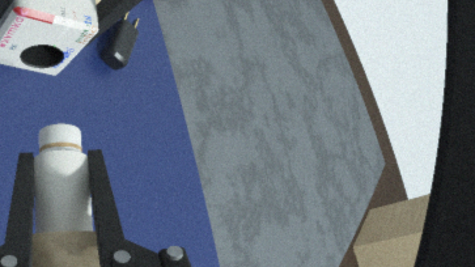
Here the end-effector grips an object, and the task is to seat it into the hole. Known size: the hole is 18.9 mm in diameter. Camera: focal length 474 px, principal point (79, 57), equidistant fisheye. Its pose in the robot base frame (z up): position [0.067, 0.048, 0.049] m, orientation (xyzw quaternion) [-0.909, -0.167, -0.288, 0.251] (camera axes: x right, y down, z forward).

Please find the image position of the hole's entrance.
(42, 56)
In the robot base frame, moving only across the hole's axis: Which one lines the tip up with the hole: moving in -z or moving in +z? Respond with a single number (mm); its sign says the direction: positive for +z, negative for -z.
-11.0
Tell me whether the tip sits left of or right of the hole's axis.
right
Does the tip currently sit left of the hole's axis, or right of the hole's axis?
right
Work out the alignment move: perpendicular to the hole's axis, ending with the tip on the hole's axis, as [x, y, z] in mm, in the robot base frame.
[0.1, -1.2, -11.0]
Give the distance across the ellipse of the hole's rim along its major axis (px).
41 px
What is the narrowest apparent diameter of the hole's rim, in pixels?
22 px
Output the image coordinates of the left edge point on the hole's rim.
(21, 57)
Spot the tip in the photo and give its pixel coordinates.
(59, 132)
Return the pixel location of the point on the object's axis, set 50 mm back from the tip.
(65, 257)
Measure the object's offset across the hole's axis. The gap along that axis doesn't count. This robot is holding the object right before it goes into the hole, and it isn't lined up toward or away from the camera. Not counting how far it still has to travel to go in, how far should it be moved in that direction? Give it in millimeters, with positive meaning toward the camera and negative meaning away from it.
-9.0 mm
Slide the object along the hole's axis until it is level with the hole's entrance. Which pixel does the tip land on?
(56, 45)
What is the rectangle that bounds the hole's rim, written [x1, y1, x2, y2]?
[21, 45, 62, 67]
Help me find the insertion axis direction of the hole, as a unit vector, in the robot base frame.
[-0.19, 0.98, -0.11]
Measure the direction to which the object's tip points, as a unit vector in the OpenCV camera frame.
[-0.06, -0.85, 0.53]
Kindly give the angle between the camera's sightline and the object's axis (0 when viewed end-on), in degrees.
67°
